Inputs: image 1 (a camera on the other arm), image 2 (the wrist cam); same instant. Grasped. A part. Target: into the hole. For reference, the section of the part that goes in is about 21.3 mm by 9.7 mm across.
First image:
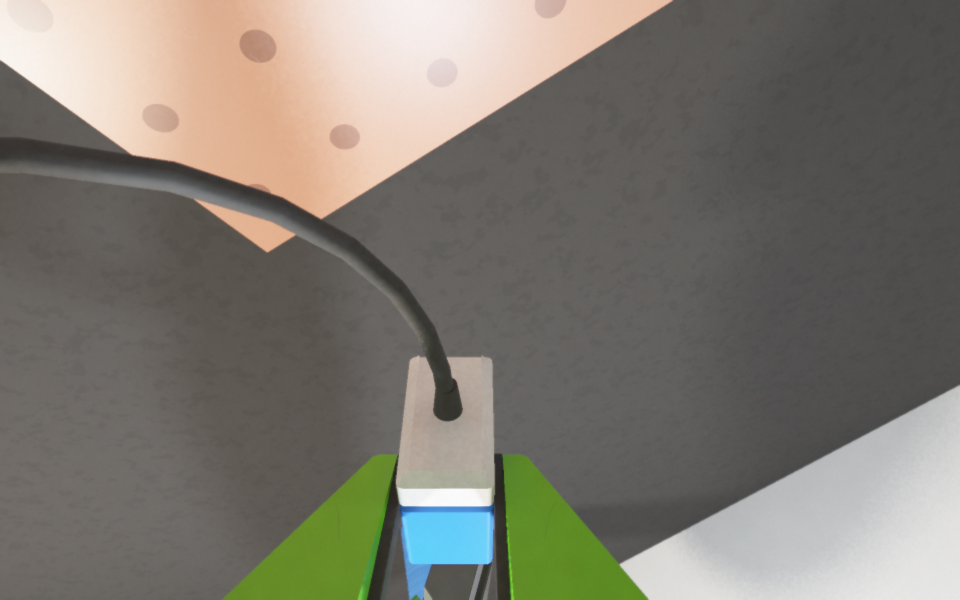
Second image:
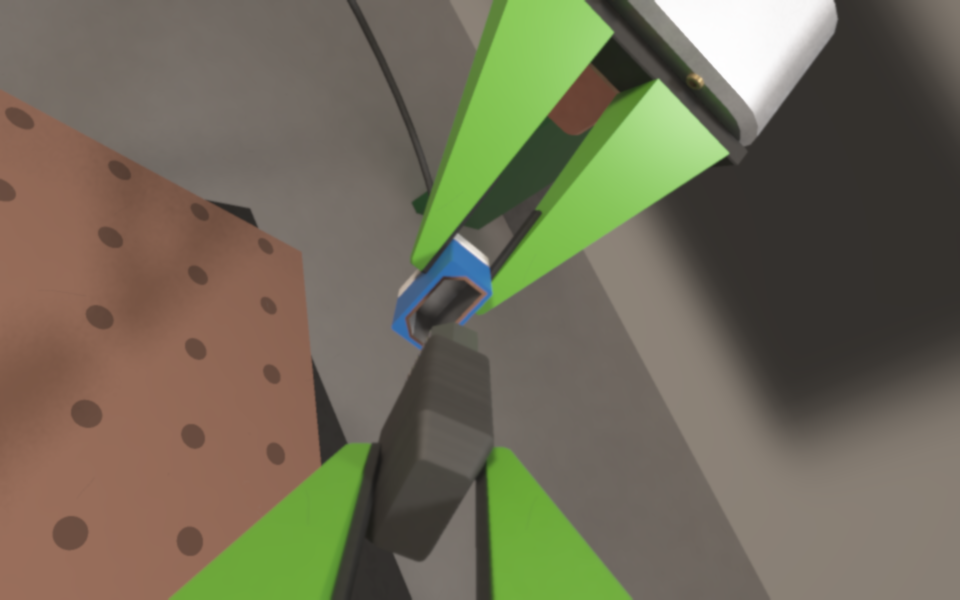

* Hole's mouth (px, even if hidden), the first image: [452, 495]
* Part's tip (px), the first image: [456, 559]
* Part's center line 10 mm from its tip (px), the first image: [454, 581]
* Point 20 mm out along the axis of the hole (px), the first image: [455, 546]
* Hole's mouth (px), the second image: [441, 310]
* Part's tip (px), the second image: [438, 361]
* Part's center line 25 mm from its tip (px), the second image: [431, 420]
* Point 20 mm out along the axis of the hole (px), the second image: [439, 347]
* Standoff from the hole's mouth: 26.3 mm
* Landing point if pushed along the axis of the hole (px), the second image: [441, 310]
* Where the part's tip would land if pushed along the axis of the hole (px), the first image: [452, 495]
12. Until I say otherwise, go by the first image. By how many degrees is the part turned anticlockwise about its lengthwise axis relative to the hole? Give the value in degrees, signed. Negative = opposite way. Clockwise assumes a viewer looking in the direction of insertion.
15
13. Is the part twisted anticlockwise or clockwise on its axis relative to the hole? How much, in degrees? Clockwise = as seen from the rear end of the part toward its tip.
15° anticlockwise
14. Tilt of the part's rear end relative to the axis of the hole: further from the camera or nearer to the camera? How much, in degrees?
2° nearer
